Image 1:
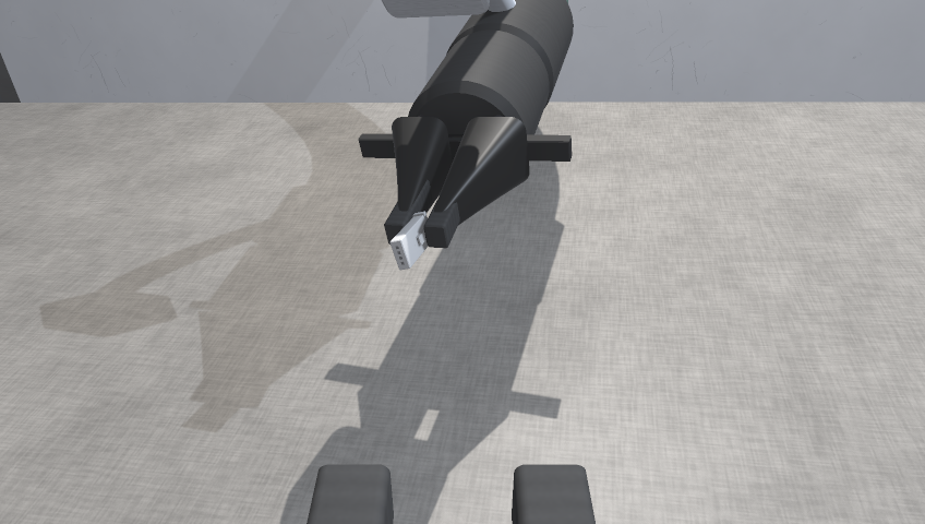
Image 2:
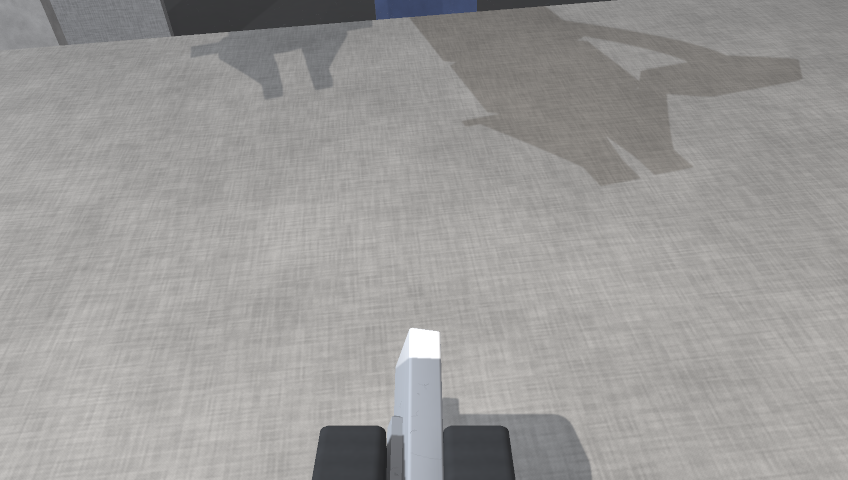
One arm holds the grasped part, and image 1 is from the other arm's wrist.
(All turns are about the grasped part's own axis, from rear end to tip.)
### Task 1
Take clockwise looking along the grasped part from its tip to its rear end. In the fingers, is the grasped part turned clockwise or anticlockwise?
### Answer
anticlockwise
